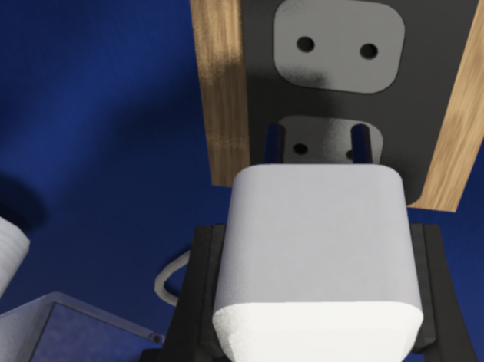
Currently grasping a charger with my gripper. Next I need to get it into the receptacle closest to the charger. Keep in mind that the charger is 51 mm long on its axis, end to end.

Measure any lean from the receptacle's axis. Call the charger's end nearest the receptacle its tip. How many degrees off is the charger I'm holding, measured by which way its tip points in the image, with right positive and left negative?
-6°
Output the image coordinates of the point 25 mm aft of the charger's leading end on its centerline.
(318, 218)
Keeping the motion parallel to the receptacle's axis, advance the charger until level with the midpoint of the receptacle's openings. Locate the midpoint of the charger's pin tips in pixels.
(332, 36)
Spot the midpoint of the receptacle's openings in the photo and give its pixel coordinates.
(337, 48)
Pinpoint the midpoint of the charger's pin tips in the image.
(318, 128)
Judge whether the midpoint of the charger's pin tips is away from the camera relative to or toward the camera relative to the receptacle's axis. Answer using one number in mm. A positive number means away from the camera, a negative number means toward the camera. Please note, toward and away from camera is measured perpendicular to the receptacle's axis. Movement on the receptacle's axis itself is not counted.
-3.7
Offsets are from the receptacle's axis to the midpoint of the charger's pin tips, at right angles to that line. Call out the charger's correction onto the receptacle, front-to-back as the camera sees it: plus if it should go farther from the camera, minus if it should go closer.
+3.7 mm
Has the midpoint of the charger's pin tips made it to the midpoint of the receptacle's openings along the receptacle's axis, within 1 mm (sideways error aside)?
no
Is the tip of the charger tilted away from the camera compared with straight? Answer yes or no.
no
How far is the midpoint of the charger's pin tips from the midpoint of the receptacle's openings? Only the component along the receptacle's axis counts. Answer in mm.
43.5 mm
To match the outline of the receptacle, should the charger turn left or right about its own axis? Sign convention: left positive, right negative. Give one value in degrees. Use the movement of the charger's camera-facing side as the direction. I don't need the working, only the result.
-3
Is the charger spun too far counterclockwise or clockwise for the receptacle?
Counterclockwise
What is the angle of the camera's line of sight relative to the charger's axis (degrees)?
44
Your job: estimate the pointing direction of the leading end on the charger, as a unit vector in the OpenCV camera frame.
[-0.02, -0.72, 0.69]
